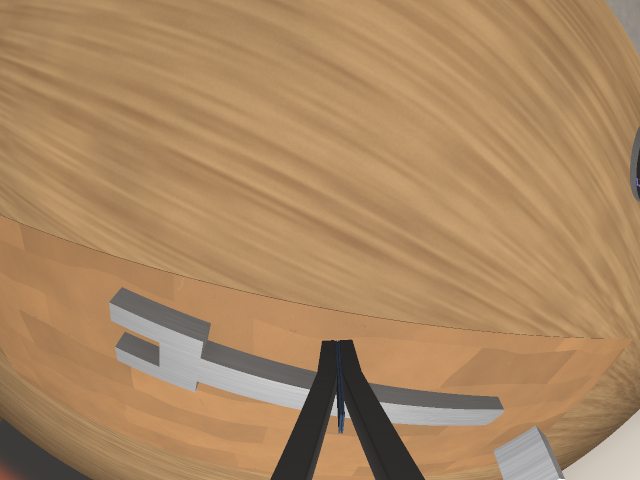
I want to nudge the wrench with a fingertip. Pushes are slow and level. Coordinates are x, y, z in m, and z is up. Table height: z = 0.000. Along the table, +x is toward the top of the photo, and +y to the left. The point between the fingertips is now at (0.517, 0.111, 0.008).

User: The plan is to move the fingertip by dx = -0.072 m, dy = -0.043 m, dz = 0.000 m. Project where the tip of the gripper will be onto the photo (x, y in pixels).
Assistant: (400, 421)

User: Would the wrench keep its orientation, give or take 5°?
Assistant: No

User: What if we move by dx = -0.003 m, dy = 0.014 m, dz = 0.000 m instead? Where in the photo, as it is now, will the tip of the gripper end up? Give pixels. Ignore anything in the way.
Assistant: (304, 356)
